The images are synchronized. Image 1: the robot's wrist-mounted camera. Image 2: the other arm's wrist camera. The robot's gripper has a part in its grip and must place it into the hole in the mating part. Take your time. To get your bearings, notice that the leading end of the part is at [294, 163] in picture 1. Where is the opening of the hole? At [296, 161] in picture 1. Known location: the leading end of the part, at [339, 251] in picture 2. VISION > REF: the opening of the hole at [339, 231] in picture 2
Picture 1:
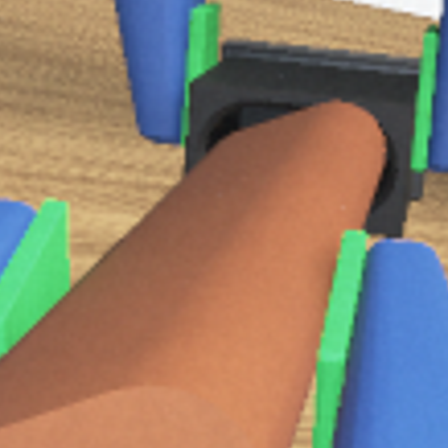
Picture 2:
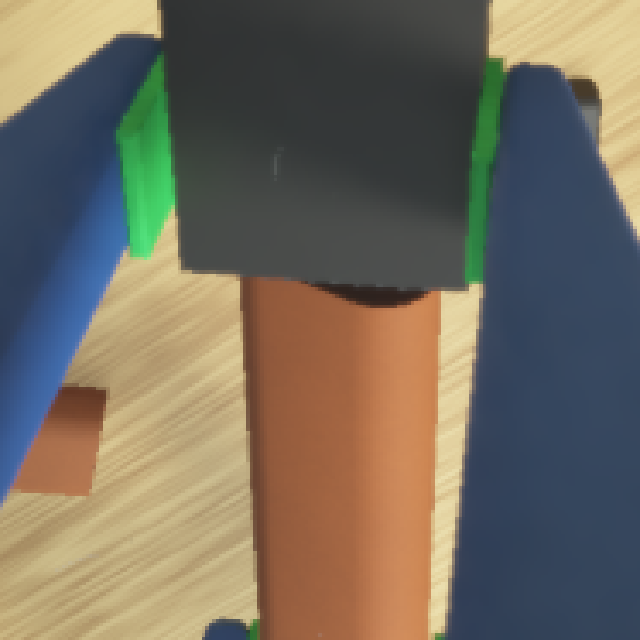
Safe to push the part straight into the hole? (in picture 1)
Not yet. Twist the part 25° clockwise, as seen from its tail end. Then push it straight in.

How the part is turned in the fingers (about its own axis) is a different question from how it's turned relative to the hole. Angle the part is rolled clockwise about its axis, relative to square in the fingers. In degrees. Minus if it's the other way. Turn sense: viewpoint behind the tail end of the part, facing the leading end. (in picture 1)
-25

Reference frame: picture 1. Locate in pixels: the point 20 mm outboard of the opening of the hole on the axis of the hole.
[277, 190]

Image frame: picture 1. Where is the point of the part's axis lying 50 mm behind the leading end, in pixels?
[235, 254]

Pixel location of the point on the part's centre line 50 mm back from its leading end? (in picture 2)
[342, 577]

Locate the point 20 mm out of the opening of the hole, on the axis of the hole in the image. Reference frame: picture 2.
[340, 377]

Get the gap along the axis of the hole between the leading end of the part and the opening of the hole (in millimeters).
2.5 mm

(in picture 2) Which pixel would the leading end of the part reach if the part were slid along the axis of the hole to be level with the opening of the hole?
[338, 232]

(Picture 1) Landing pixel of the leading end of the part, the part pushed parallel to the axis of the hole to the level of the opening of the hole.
[296, 160]

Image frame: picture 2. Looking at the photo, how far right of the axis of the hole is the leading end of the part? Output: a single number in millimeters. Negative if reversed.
0.0
